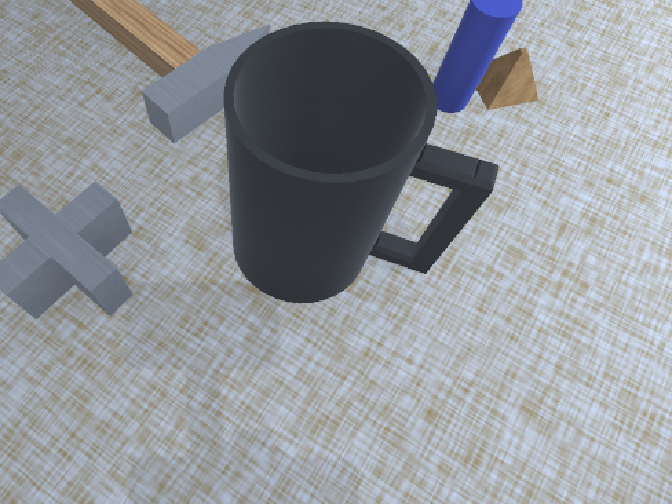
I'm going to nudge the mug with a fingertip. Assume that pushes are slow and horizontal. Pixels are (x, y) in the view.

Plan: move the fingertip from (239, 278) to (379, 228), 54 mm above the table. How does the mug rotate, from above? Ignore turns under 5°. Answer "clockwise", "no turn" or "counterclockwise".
counterclockwise
